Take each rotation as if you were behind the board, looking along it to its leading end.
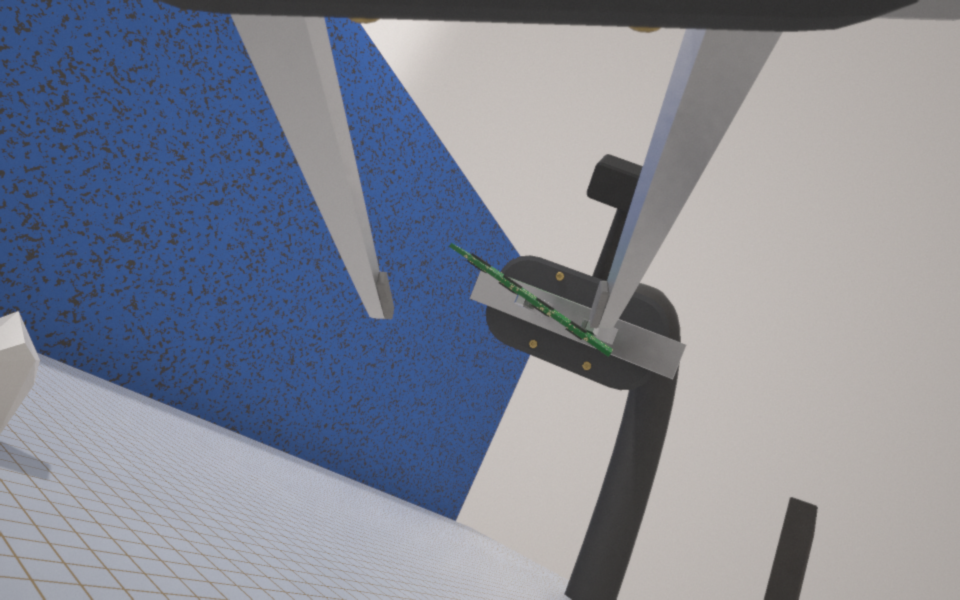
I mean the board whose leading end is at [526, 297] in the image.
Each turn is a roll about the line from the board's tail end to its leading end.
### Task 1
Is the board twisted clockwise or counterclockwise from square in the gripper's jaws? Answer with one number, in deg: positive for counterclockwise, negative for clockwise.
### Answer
13
